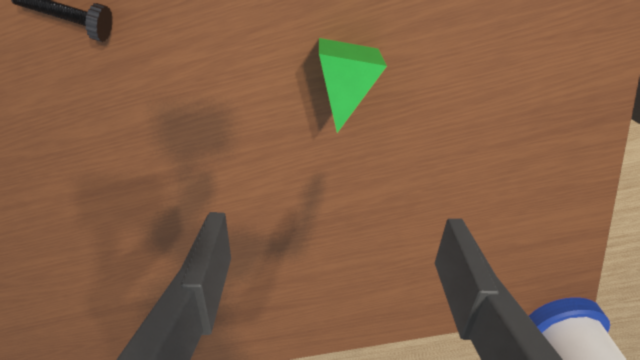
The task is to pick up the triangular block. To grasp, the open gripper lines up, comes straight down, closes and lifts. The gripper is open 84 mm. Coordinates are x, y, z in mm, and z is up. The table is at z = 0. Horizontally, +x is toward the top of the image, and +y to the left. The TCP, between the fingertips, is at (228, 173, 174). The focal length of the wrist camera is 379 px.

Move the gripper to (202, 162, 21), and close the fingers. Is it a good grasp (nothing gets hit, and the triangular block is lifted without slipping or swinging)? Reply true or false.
true

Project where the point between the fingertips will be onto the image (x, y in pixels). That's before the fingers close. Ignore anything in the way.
(340, 128)

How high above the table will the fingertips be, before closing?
21 mm

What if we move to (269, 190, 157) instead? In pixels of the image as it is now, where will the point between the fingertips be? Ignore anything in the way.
(289, 127)

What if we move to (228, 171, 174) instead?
(340, 238)

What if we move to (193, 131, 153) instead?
(415, 262)

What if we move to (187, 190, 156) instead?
(297, 275)

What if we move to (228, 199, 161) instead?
(272, 217)

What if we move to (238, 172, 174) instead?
(338, 220)

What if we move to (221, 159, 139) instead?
(360, 200)

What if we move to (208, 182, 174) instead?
(311, 274)
